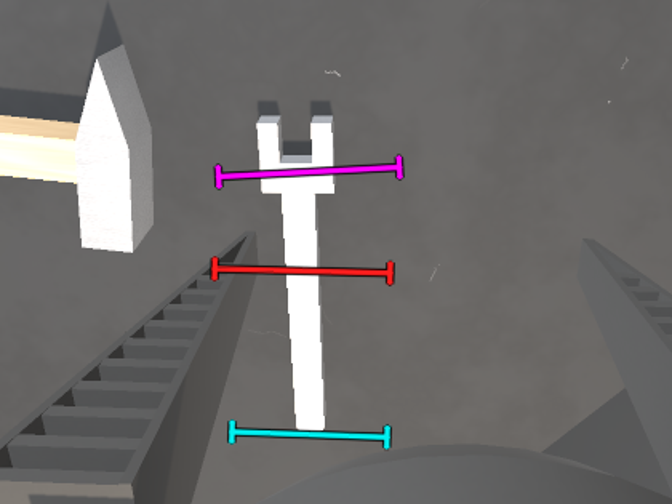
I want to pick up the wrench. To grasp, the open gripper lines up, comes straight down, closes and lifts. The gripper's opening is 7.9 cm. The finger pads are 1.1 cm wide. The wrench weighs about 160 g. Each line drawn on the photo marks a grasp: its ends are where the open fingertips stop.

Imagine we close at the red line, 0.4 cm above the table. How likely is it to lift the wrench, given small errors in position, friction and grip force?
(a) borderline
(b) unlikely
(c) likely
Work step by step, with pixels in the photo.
Open fingertips: [214, 268] and [390, 273]
Way in: clear.
The fingers overlap it by 0.4 cm from their tips.
Width at the pads: 1.3 cm
Once gripped, the pads press on it head-on.
Weight: about 160 g
Center of mass: [303, 273], 0.1 cm horizontally from the middle of where it's gripped
The pads can hold that.
Answer: c
